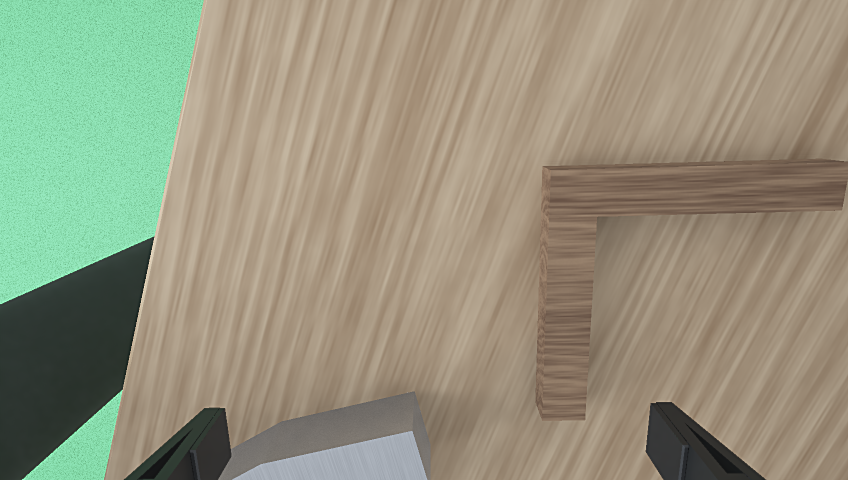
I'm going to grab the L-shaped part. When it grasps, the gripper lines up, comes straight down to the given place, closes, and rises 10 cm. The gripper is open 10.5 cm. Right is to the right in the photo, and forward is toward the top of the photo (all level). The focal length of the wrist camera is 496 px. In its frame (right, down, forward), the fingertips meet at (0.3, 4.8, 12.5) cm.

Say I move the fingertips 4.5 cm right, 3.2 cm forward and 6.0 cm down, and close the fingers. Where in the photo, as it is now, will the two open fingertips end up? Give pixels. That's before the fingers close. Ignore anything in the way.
(414, 247) and (715, 242)

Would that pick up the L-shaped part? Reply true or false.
true

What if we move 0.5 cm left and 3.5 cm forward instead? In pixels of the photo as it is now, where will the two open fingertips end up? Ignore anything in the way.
(193, 300) and (643, 292)

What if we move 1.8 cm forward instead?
(221, 367) and (655, 361)

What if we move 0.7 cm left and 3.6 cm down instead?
(251, 362) and (577, 358)

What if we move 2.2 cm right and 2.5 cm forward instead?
(311, 341) and (754, 335)

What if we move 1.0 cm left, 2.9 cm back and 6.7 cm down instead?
(277, 391) and (542, 387)

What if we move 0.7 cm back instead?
(231, 454) and (644, 450)

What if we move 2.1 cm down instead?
(257, 387) and (616, 382)
